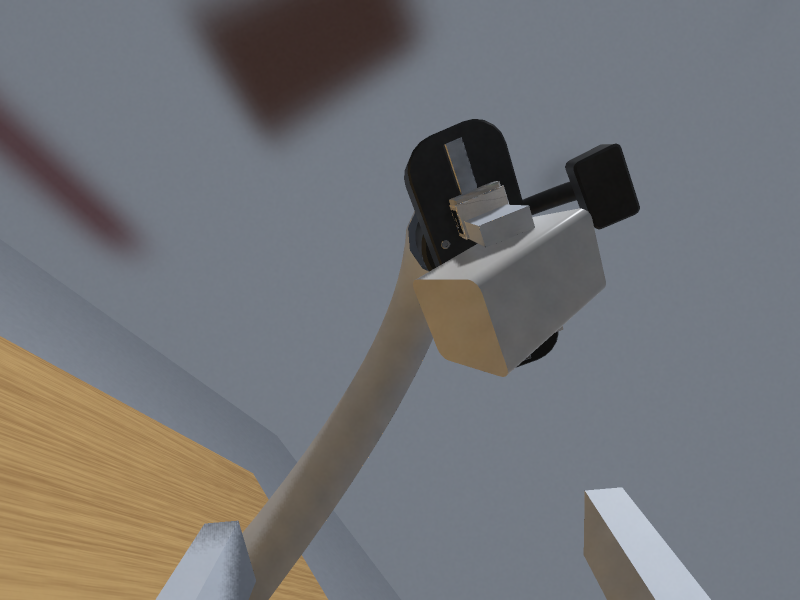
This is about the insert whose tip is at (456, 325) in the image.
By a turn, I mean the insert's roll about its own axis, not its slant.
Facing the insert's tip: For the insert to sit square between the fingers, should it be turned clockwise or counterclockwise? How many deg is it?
0°
